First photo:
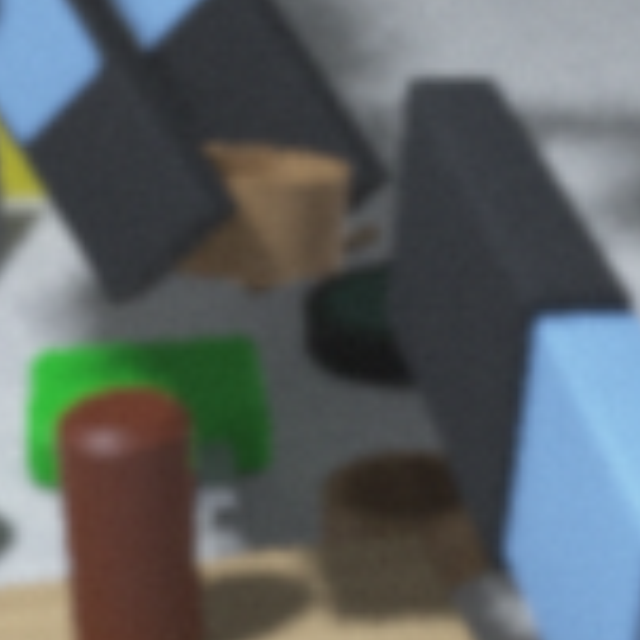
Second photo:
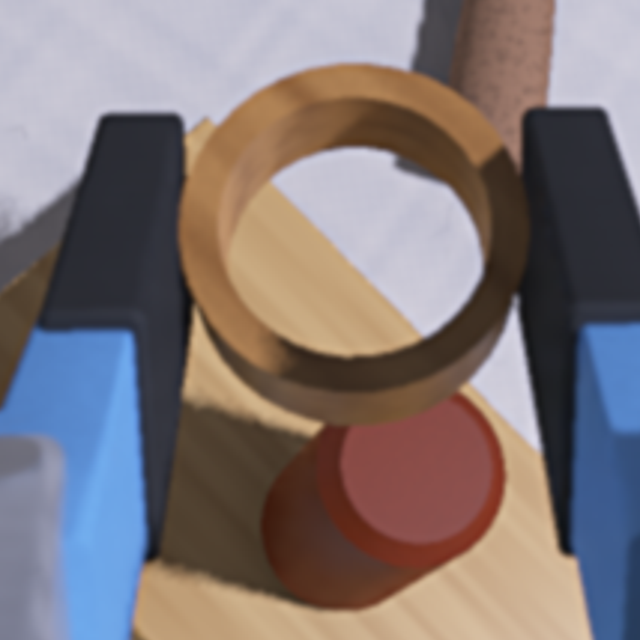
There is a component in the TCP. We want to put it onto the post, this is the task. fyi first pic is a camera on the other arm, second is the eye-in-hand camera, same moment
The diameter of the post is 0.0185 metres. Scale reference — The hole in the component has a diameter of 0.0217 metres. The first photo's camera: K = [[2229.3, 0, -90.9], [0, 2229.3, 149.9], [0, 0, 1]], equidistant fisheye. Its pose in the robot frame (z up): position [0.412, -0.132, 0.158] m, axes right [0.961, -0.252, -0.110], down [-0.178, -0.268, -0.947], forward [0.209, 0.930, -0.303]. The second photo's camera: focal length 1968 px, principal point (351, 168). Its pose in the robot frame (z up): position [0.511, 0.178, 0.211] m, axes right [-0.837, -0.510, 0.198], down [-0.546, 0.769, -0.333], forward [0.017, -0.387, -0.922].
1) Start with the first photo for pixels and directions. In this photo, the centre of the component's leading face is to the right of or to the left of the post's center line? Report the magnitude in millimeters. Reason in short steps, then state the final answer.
Leading end at (234, 258), post at (121, 408)
Gap along the axis ≈ 20.2 mm
Pushed straight on, it lands at (243, 400)
Its miss has a component of 122.8 px to the right
Scale that way ≈ 7.54 px/mm
Offset = 122.8 / 7.54 = 16.3 mm
So: 16.3 mm right
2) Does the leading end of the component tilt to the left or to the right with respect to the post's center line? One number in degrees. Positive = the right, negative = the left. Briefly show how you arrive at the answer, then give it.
Leading end at (234, 258)
10 mm back along its center line: (239, 182)
If it were straight, that would be at (230, 185)
The difference has a component of 9.8 px to the right
At about 7.8 px/mm, that's 9.8 / 7.8 = 1.3 mm
Its rear end leans asin(1.3 / 10) = 7° that way, so its leading end points to the left
So: -7
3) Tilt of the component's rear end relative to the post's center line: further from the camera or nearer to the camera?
further
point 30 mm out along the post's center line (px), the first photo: (103, 195)
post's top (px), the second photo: (417, 465)
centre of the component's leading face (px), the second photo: (354, 267)
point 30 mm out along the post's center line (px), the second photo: (503, 393)
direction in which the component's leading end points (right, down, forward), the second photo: [0.01, 0.34, 0.94]
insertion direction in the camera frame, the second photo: [-0.20, 0.33, 0.92]
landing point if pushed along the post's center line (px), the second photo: (312, 328)
